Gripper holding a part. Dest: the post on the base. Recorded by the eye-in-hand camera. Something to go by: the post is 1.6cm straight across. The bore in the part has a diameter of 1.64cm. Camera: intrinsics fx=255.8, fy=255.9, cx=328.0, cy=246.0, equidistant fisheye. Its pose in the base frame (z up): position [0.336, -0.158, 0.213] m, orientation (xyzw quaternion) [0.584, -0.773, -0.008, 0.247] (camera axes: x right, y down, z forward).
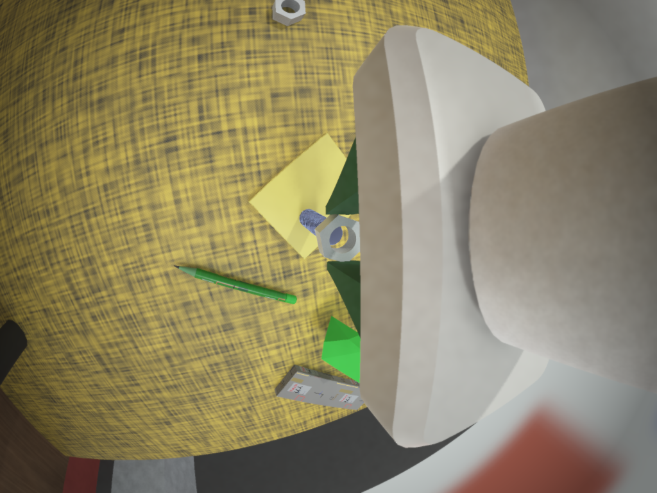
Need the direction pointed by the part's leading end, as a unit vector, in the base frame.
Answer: [-0.12, -0.10, -0.99]

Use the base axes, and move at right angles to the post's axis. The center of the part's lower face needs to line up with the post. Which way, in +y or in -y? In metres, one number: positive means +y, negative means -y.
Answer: -0.0007

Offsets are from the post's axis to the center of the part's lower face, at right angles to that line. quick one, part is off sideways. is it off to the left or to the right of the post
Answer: to the left

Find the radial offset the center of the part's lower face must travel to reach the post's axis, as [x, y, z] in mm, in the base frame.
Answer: [-2.0, -0.7, 0.0]

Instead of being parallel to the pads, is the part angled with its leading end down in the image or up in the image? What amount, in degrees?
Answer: Up, 12°

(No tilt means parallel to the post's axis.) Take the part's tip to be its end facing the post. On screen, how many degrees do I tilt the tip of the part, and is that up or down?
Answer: 5°, up

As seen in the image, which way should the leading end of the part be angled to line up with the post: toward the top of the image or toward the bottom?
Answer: top

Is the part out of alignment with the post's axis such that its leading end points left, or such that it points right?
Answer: Right

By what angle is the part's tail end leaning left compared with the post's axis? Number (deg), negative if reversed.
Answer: 7

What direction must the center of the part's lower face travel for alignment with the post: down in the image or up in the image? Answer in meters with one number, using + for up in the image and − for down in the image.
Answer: -0.0018

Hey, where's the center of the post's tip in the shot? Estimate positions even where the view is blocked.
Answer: (332, 234)

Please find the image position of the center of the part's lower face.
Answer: (336, 235)

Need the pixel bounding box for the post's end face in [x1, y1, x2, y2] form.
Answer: [322, 223, 342, 244]

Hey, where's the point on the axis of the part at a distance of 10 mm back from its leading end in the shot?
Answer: (341, 238)

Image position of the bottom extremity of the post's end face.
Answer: (332, 244)

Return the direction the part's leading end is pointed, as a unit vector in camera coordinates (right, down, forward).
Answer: [-0.26, -0.22, 0.94]

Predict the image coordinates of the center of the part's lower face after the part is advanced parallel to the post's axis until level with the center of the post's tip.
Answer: (330, 231)

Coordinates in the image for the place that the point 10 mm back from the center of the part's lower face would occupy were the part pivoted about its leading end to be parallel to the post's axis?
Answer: (343, 239)
